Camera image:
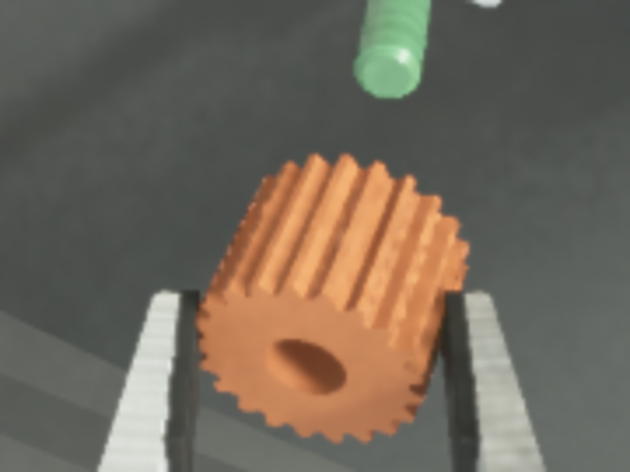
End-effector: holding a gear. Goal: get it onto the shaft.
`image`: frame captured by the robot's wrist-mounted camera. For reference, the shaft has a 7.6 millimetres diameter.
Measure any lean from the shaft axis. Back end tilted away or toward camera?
away
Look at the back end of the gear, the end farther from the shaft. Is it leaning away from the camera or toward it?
Away
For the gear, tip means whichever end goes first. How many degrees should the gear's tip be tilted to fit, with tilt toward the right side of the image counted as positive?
-9°
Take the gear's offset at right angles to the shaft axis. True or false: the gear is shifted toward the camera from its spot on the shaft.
False
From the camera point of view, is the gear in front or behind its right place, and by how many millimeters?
Behind, 2.3 mm
